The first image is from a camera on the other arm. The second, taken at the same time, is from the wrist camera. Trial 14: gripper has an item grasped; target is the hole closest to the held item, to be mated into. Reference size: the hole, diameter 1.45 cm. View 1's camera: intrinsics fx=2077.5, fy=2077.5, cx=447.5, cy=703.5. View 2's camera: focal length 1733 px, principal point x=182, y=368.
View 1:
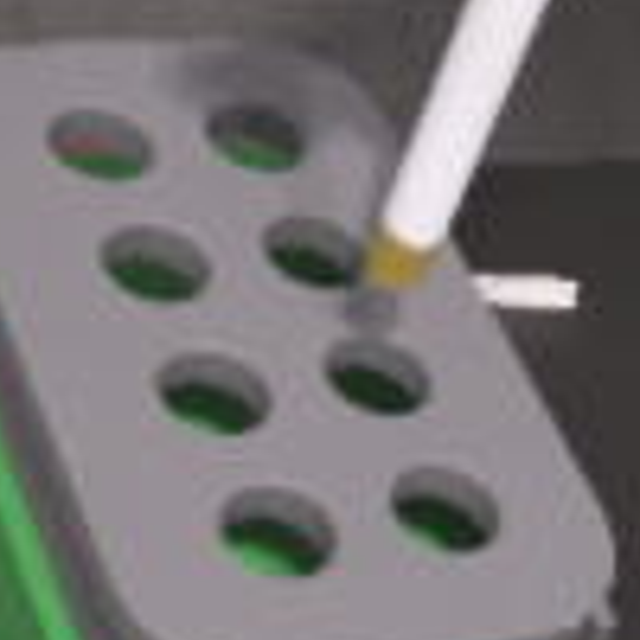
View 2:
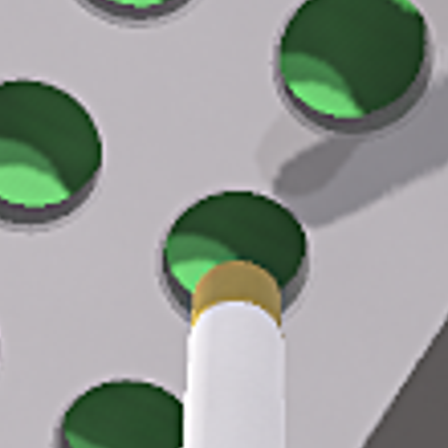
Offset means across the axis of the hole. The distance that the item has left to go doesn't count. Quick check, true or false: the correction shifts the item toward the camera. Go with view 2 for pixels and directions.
False
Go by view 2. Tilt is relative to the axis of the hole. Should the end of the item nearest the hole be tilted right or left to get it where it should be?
left
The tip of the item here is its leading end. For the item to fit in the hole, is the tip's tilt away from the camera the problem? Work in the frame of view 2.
No
